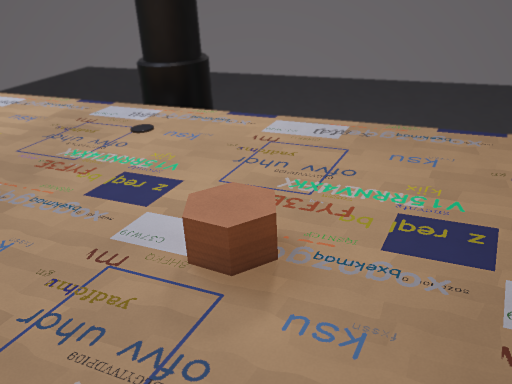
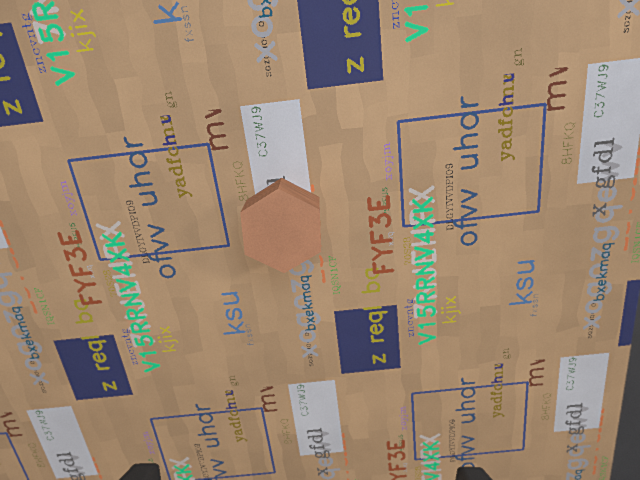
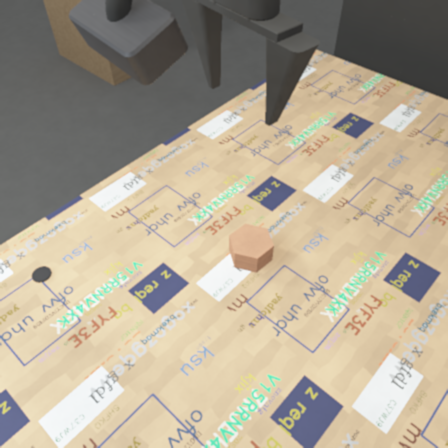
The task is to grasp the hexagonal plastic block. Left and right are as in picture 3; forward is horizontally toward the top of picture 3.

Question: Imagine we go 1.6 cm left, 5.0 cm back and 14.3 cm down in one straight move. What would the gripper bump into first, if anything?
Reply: Nothing
